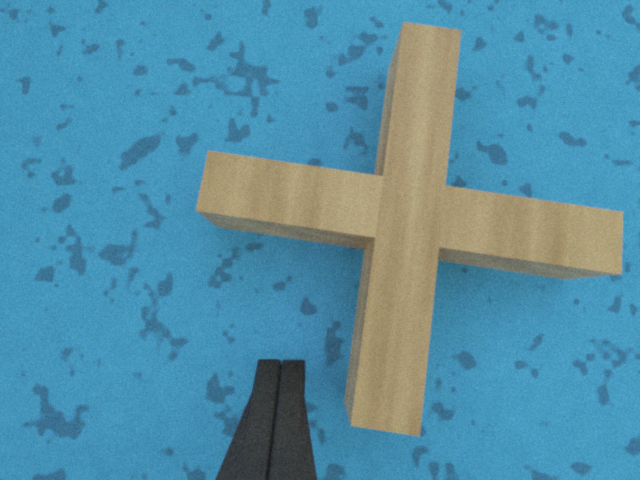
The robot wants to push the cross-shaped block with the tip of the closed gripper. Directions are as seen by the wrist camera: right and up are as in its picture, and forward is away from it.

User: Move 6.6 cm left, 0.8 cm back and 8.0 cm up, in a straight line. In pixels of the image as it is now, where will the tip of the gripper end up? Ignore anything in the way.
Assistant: [53, 101]

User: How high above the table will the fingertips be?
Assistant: 3.0 cm

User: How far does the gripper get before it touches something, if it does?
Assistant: All the way
